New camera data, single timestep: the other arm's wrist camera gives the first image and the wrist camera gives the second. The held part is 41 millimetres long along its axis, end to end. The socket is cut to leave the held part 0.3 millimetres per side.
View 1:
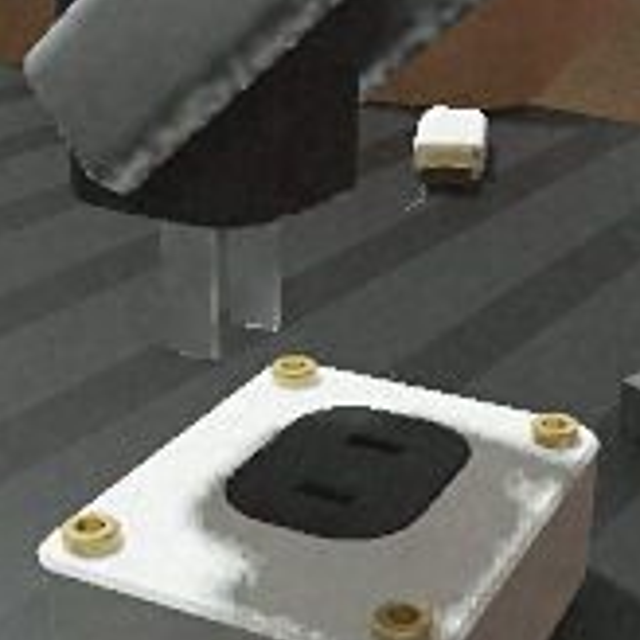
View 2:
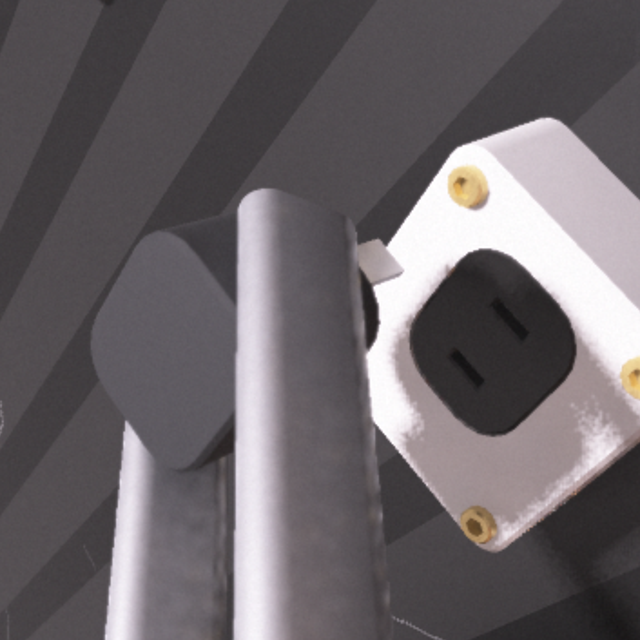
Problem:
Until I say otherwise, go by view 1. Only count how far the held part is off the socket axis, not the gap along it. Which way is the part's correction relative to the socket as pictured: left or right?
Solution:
Right
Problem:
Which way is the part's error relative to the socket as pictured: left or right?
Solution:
Left
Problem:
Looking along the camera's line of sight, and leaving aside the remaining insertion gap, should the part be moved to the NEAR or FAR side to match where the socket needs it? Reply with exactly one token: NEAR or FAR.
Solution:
NEAR
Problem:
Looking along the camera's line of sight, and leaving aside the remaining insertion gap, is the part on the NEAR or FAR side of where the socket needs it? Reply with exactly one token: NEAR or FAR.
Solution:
FAR
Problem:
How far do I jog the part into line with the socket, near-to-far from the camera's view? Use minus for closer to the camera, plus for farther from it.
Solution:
-9.6 mm
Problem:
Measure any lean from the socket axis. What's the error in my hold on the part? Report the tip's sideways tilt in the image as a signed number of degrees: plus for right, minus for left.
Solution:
-3°
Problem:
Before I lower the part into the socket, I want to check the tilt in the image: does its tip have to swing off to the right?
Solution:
Yes
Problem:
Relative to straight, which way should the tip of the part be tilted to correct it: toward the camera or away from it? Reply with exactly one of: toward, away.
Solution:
away
